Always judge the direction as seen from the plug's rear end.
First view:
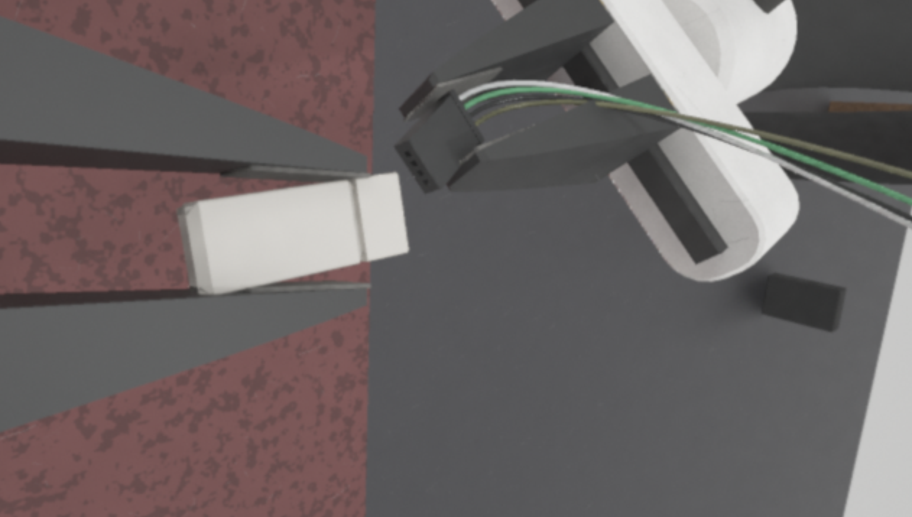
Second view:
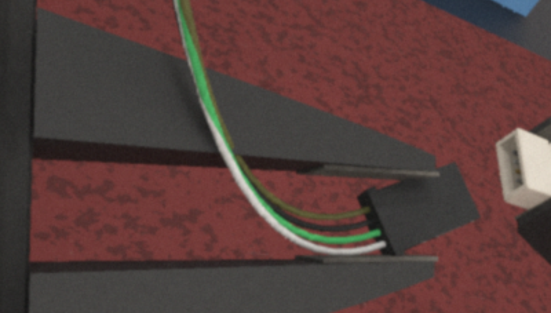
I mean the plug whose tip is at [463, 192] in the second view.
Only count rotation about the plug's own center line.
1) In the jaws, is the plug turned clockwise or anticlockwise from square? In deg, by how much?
anticlockwise, 16°
